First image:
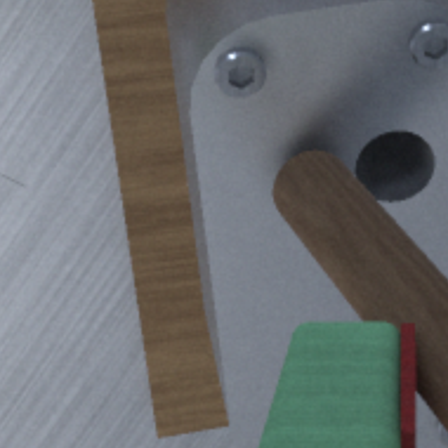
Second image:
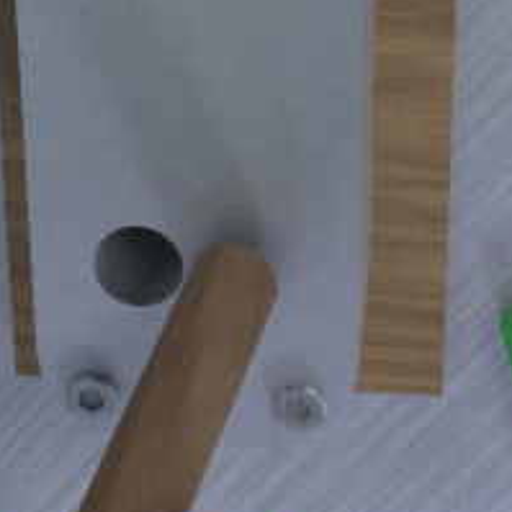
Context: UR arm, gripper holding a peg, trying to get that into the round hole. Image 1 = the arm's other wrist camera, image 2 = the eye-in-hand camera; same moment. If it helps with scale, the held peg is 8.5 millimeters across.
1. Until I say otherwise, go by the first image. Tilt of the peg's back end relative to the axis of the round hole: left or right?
Right

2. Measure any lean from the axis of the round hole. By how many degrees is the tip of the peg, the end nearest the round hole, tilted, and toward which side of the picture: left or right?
9.7° to the left

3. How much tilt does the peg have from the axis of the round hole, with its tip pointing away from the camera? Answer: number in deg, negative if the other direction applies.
5.1

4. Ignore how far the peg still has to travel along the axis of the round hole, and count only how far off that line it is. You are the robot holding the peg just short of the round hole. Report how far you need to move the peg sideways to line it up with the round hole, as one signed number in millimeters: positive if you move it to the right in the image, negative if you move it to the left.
+9.0 mm

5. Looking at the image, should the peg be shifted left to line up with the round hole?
No
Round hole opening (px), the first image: (395, 166)
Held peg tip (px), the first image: (311, 188)
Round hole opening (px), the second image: (138, 266)
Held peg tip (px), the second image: (233, 282)
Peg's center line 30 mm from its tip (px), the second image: (146, 483)
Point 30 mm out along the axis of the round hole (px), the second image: (88, 430)
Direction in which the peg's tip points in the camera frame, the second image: [0.33, -0.55, 0.76]
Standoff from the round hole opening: 2.1 mm
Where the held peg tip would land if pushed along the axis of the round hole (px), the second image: (236, 272)
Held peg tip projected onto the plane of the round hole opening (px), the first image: (308, 178)

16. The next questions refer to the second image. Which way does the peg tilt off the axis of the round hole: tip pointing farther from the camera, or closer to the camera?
Closer

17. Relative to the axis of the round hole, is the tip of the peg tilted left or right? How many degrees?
Right, 6.3°

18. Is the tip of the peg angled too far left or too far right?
Too far right
